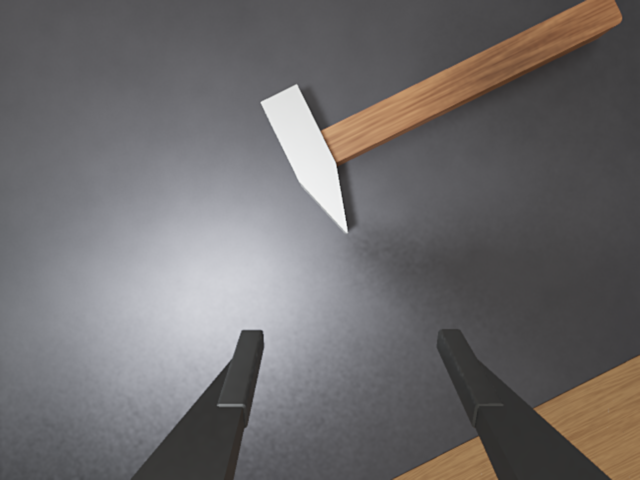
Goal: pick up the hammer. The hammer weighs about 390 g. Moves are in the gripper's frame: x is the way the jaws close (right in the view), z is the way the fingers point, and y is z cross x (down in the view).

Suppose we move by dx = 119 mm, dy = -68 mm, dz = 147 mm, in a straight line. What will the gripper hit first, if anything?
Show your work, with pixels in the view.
Path of the gripper's tip: [350, 338] to [532, 103]
Height above the table: 140 mm to 25 mm
Nothing is in the way.
Answer: Nothing
